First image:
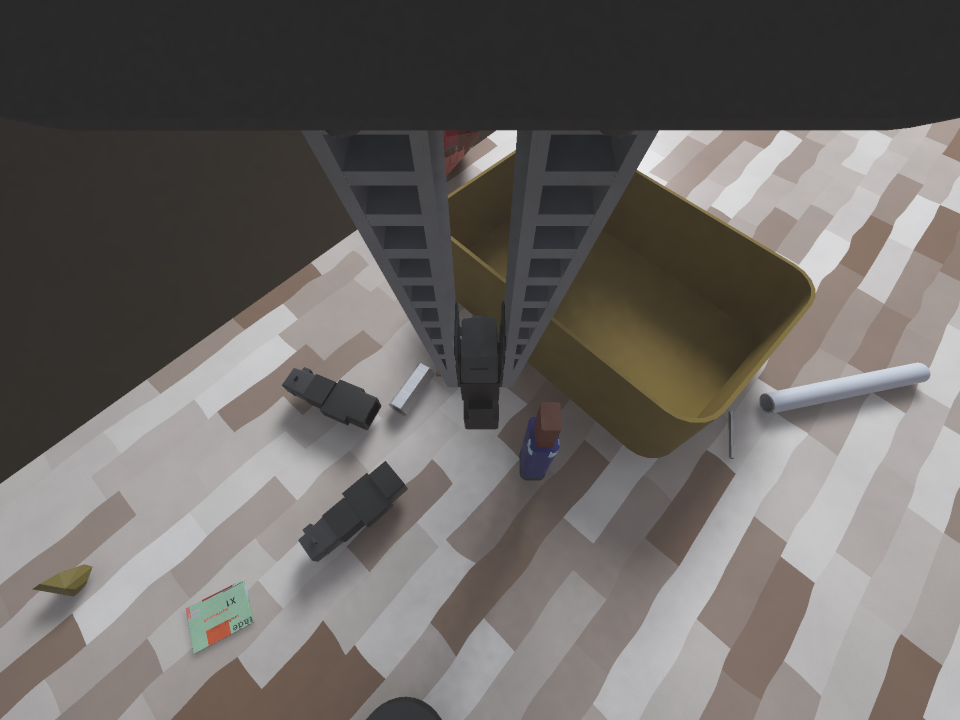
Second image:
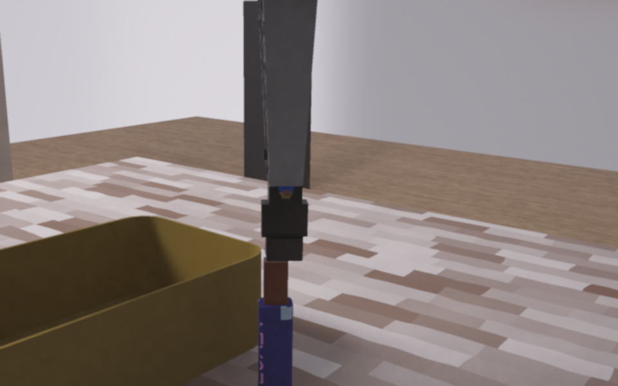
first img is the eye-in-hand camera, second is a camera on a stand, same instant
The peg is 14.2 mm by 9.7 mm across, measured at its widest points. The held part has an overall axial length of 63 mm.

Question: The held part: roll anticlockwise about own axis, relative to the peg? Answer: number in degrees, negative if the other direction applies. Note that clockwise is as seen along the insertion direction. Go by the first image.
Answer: 1
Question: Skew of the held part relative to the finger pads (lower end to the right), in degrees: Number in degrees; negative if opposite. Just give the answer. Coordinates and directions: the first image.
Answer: 1
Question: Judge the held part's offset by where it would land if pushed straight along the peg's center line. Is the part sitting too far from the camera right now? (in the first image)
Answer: No
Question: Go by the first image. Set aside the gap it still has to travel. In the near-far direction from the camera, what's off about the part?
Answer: It's too near the camera.
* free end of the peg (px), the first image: (551, 416)
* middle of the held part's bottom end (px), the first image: (481, 408)
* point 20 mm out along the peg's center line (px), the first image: (557, 399)
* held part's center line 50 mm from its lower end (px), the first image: (479, 356)
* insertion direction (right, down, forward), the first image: [0.00, 0.47, 0.88]
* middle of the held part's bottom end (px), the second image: (283, 256)
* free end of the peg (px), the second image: (275, 259)
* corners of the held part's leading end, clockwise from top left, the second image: (264, 252), (300, 251), (303, 261), (266, 261)
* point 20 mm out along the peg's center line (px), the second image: (276, 226)
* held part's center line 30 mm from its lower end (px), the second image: (284, 202)
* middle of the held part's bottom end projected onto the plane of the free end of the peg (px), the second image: (283, 279)
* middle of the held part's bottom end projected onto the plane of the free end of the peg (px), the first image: (481, 419)
